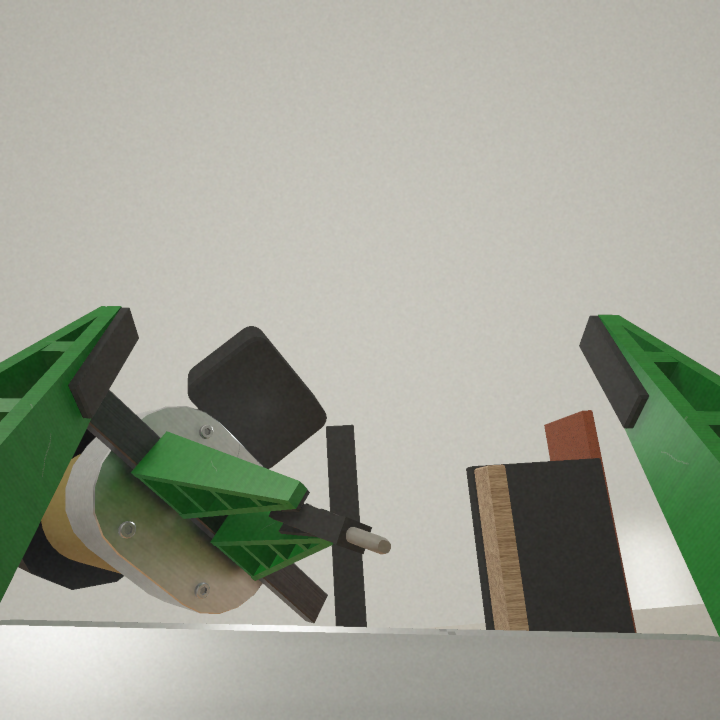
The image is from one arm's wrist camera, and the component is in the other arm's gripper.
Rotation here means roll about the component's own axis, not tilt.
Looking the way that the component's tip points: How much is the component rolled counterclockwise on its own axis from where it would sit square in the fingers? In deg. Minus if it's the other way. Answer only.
-20
